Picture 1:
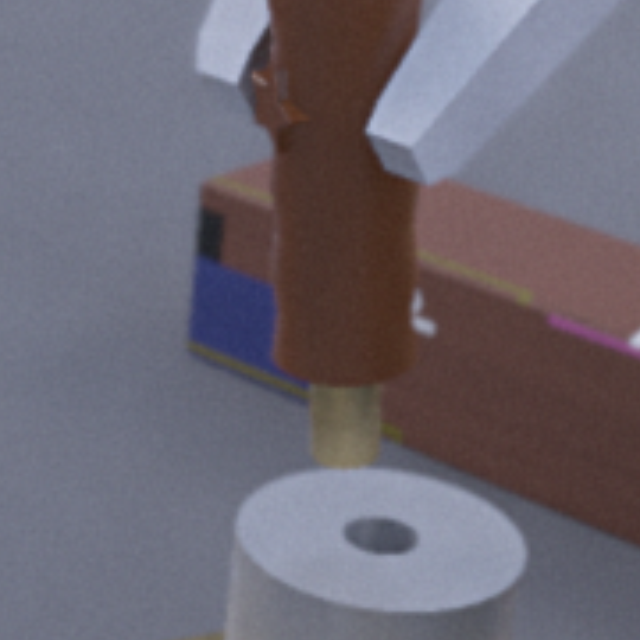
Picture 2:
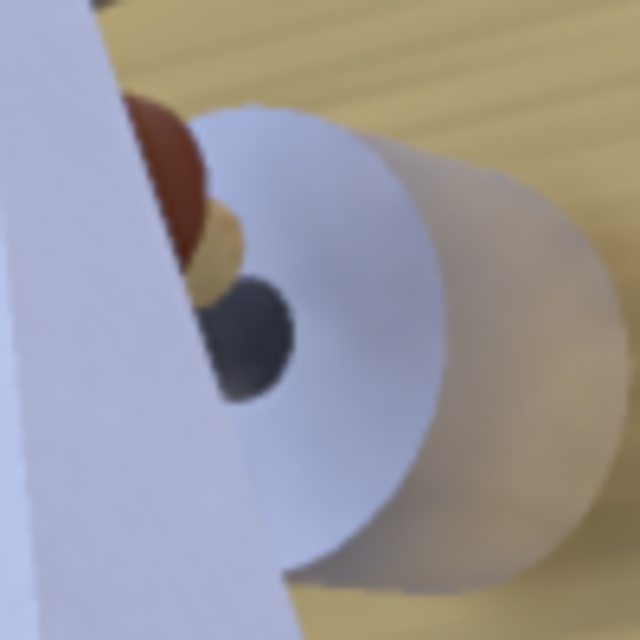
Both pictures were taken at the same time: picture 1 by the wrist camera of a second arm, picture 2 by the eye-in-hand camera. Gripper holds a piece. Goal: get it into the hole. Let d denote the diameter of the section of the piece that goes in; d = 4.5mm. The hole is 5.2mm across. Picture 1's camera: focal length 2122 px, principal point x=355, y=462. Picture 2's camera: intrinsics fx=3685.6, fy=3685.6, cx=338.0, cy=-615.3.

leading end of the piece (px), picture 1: x=345, y=453
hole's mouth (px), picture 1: x=381, y=535
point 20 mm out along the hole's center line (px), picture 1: x=419, y=252
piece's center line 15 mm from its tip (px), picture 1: x=345, y=239
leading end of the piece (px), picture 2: x=198, y=254
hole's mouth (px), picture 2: x=240, y=338
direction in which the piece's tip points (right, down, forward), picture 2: [0.47, 0.42, 0.78]
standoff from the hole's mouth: 6 mm
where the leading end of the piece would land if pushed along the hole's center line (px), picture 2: x=266, y=269
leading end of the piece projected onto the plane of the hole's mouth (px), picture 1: x=336, y=530
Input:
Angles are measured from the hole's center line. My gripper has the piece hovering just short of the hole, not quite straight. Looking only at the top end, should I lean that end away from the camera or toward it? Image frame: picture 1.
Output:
Away from the camera.
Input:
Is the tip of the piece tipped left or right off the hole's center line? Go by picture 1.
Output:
right
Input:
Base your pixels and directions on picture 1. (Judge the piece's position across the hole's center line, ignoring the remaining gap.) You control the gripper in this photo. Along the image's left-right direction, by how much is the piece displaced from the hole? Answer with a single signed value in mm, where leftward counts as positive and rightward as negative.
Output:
+3 mm
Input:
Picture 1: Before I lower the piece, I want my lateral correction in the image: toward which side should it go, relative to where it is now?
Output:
The right.
